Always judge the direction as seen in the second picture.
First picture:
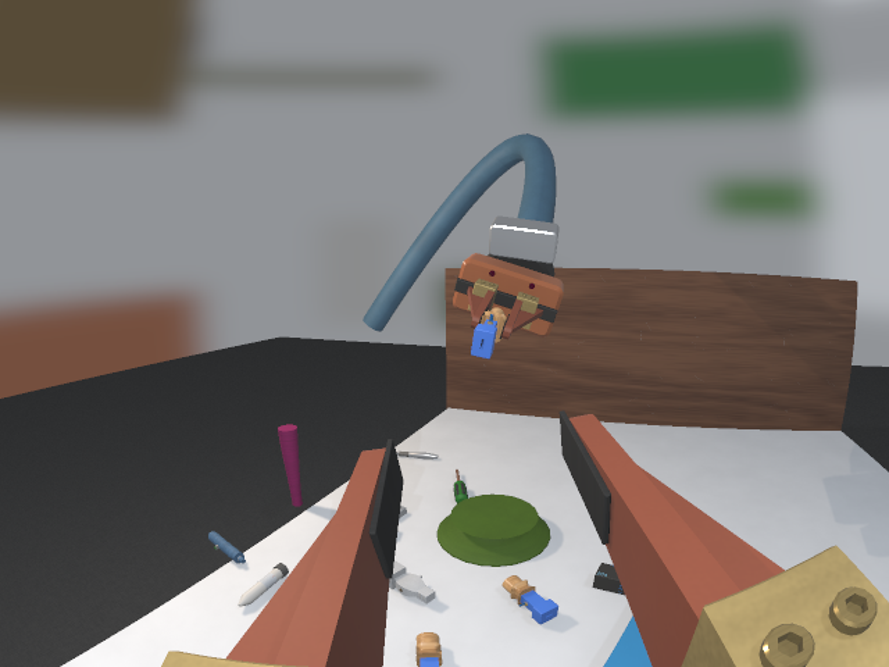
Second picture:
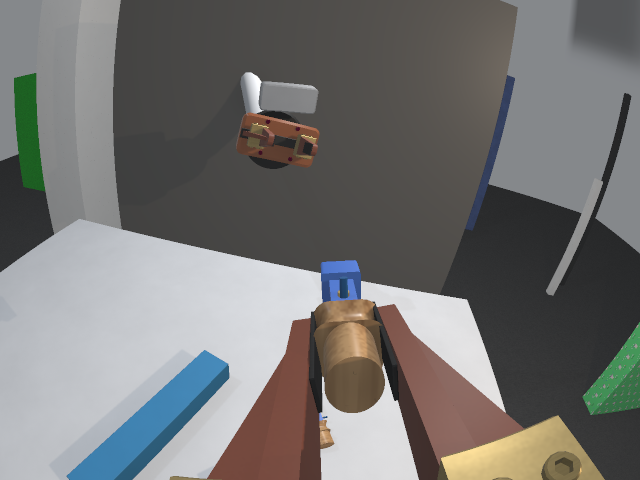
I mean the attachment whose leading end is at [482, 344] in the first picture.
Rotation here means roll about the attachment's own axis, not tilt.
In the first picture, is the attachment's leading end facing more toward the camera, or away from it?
Toward
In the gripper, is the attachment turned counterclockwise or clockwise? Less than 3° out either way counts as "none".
Clockwise
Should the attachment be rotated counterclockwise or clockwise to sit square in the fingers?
Counterclockwise
